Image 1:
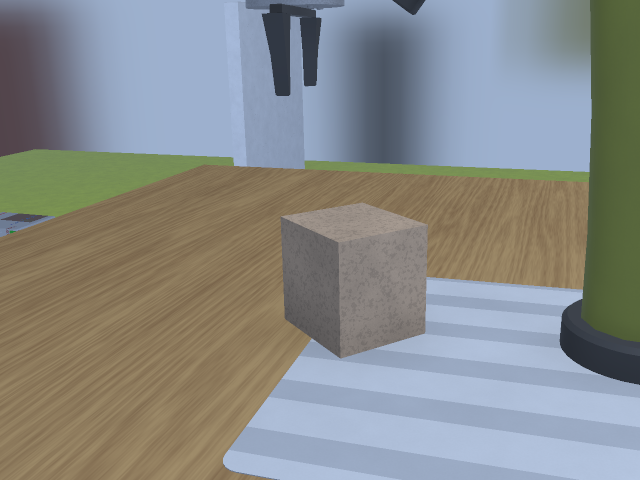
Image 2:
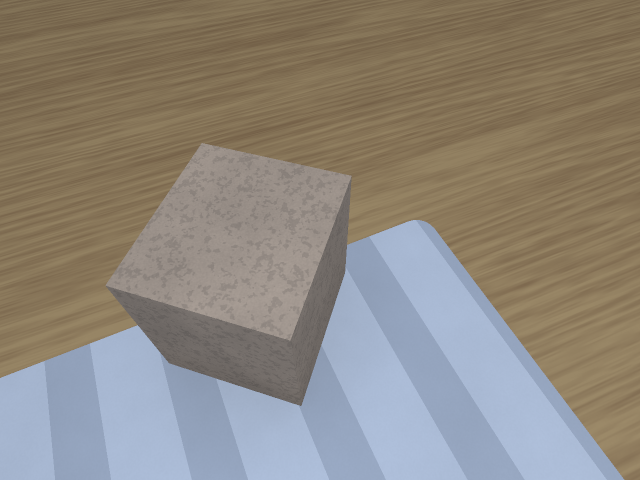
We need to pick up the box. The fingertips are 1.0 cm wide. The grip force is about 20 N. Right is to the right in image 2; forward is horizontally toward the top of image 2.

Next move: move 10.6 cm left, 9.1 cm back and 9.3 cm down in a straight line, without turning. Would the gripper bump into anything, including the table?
Yes
